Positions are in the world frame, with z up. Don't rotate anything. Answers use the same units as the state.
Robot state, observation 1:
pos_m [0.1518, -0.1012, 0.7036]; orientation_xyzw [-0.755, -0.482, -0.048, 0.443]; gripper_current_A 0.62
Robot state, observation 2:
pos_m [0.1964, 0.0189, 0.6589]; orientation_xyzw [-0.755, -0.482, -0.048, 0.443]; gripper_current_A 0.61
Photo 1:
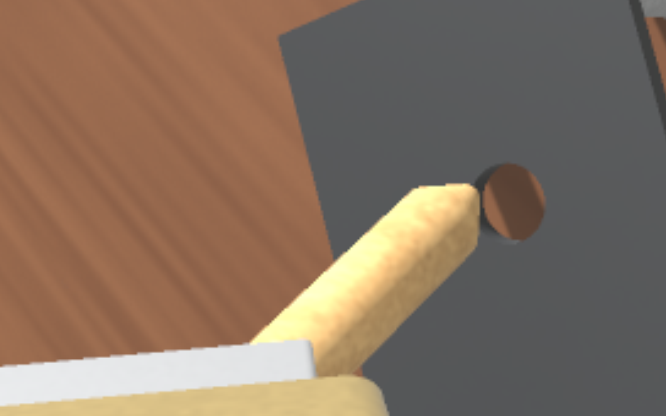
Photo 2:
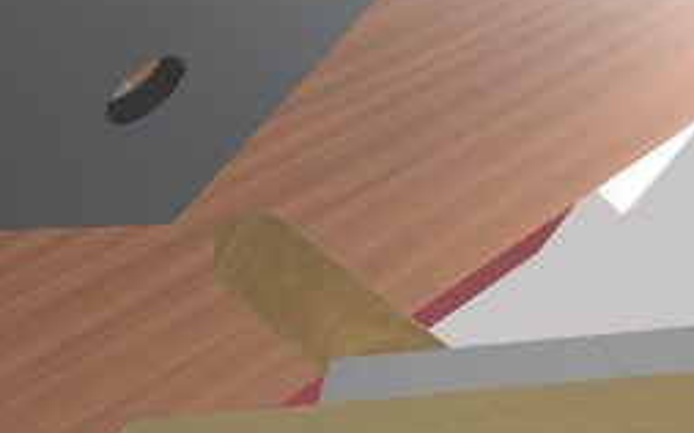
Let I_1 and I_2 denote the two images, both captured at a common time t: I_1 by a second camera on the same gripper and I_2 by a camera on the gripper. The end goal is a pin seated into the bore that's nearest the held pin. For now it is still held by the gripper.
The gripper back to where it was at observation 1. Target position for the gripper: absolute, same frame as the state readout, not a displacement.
[0.1518, -0.1012, 0.7036]
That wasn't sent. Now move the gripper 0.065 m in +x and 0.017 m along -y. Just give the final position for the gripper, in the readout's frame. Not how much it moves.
[0.2614, 0.0019, 0.6589]
